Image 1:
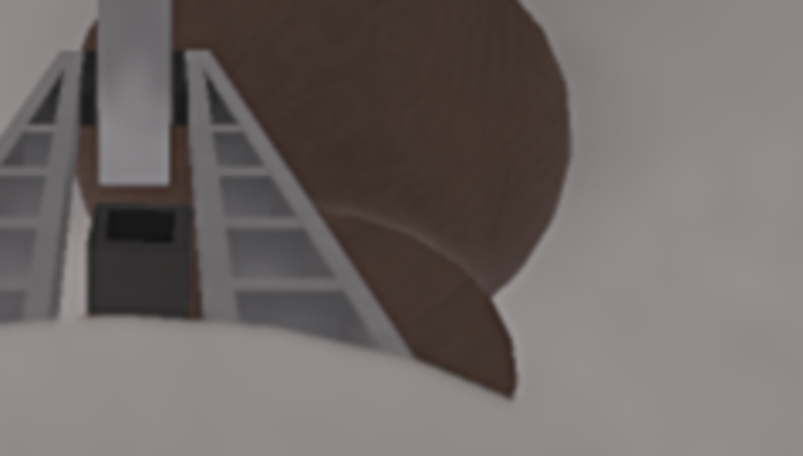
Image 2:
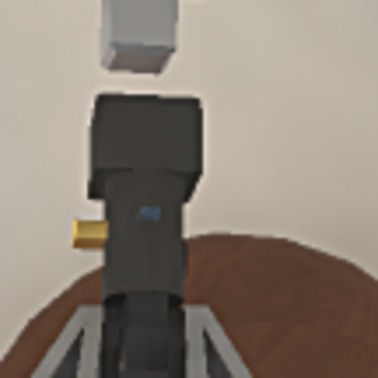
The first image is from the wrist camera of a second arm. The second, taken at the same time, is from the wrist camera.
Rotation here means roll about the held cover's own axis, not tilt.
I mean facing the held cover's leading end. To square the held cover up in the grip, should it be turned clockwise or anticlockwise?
Clockwise

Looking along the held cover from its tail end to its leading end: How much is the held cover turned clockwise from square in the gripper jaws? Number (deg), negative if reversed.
6

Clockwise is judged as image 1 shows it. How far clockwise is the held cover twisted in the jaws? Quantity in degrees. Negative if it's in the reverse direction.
-6
